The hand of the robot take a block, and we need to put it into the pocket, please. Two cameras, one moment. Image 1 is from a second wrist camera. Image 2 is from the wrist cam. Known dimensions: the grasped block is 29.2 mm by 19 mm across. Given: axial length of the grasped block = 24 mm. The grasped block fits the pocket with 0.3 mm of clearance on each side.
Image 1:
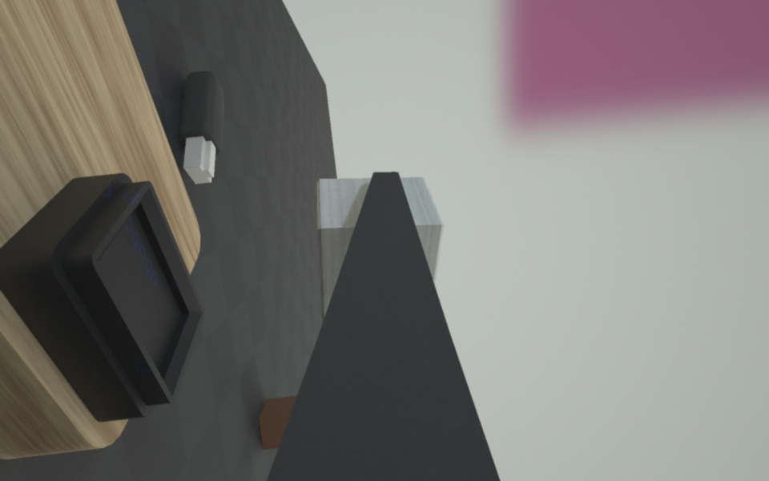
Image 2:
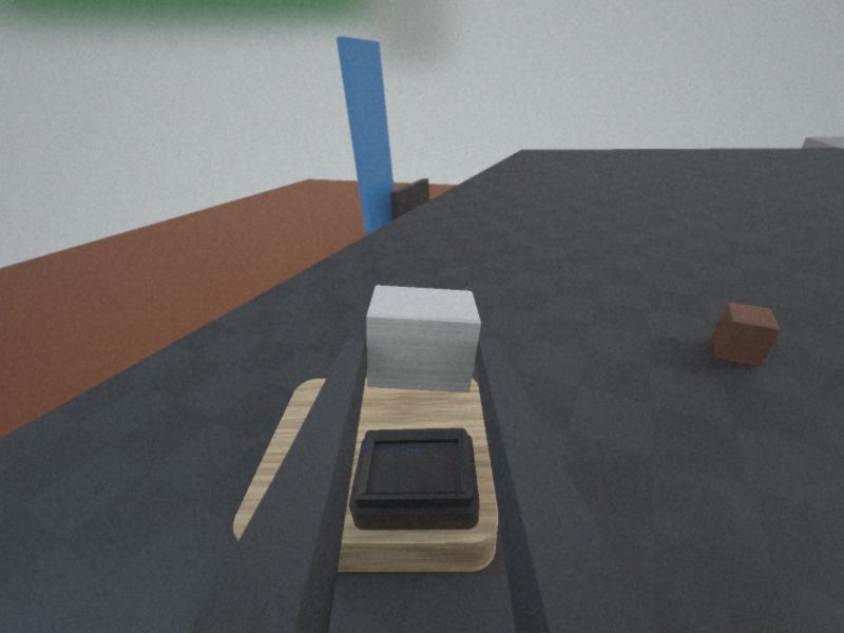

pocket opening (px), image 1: (160, 291)
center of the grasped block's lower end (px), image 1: (319, 259)
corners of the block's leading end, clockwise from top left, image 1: (316, 182), (320, 281), (322, 333), (317, 229)
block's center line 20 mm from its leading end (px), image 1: (409, 255)
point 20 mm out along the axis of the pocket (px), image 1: (263, 280)
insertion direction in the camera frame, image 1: [-0.99, 0.11, -0.02]
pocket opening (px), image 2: (414, 460)
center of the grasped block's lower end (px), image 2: (418, 371)
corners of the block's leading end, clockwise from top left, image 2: (376, 352), (461, 356), (466, 392), (369, 387)
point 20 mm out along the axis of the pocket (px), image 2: (409, 418)
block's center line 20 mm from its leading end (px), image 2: (423, 314)
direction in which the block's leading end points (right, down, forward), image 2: [-0.06, 0.88, 0.48]
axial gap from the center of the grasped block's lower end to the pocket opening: 30.2 mm
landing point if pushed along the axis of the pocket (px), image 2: (424, 437)
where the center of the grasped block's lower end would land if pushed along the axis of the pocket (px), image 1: (180, 274)

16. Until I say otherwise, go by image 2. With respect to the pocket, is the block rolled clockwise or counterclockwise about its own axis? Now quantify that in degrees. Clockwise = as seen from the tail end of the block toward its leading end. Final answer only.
counterclockwise, 1°

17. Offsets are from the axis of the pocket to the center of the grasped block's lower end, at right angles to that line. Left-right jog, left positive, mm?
4.4 mm

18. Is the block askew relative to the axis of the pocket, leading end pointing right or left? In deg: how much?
left, 8°

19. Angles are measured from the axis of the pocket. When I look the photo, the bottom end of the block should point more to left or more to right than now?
right

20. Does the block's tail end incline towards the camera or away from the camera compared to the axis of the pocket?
away

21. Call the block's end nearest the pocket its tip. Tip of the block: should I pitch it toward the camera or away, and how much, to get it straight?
Away, 2°

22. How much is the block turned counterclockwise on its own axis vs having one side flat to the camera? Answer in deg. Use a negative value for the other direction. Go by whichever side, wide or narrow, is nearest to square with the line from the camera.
2

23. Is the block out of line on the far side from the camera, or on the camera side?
On the far side from the camera, 9.0 mm.

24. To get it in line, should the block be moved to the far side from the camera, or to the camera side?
To the camera side, 9.0 mm.
